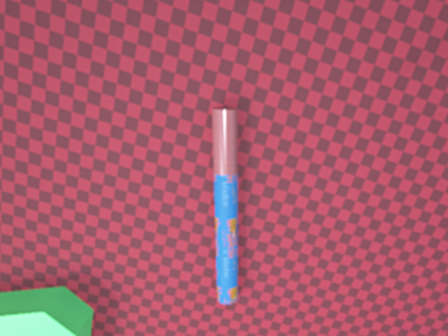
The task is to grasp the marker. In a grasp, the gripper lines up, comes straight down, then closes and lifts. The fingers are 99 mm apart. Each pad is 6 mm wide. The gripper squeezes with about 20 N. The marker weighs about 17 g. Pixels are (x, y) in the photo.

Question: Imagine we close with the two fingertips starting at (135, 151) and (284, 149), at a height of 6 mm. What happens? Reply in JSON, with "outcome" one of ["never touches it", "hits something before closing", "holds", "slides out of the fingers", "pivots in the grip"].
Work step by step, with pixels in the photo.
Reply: Way in: clear.
The fingers overlap it by 11 mm from their tips.
Width at the pads: 15 mm
Once gripped, the pads press on it head-on.
Weight: about 17 g
Center of mass: (226, 214), 44 mm horizontally from the middle of where it's gripped
The pads can hold that.
Answer: {"outcome": "holds"}
